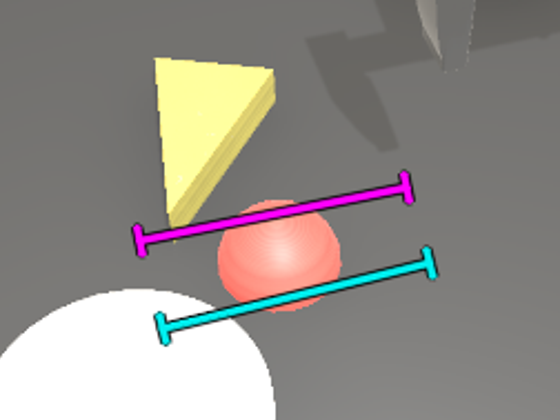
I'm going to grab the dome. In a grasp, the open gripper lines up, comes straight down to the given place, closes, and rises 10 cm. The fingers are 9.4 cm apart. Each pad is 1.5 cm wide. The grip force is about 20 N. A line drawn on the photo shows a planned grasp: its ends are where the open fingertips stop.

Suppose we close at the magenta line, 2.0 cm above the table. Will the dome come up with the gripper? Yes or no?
No
